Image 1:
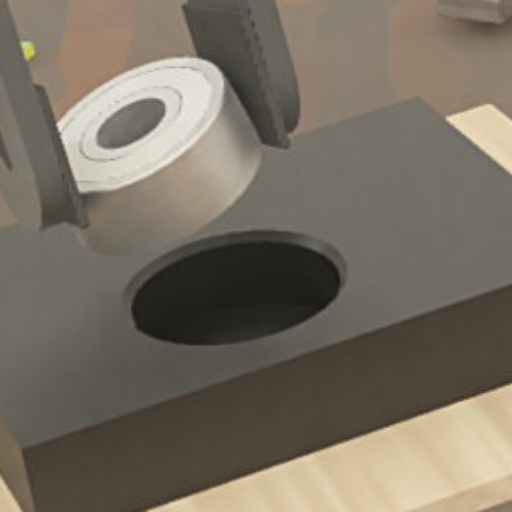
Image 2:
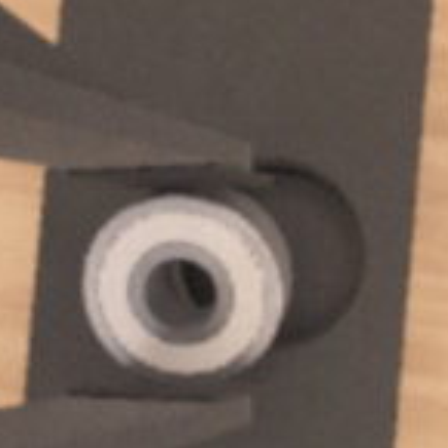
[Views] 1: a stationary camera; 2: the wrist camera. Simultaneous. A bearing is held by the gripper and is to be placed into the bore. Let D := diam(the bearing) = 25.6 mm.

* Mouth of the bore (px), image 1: [234, 285]
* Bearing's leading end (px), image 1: [168, 186]
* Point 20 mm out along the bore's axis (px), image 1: [207, 142]
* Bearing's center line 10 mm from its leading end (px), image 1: [131, 124]
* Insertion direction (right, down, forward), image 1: [0.15, 0.87, 0.46]
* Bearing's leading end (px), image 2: [197, 272]
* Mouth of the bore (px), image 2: [267, 254]
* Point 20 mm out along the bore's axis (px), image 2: [246, 245]
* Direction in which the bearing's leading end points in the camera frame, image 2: [0.14, -0.28, 0.95]
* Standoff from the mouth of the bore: 12.1 mm
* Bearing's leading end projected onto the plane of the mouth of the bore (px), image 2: [213, 276]
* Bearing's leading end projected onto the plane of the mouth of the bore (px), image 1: [184, 270]

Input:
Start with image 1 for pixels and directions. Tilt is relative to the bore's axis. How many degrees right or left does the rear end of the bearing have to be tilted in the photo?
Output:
17° right.

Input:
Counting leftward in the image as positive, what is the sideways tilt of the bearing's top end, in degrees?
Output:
17°

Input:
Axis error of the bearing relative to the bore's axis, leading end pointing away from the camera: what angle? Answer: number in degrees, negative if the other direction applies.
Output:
+5

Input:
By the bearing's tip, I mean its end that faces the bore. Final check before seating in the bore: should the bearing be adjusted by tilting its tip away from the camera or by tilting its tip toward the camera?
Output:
It should be adjusted by tilting its tip 5° toward the camera.

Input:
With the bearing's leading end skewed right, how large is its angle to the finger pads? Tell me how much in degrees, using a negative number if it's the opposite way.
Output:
+16

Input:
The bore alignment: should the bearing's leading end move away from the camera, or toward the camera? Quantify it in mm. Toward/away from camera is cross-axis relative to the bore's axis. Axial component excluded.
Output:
6.3 mm toward
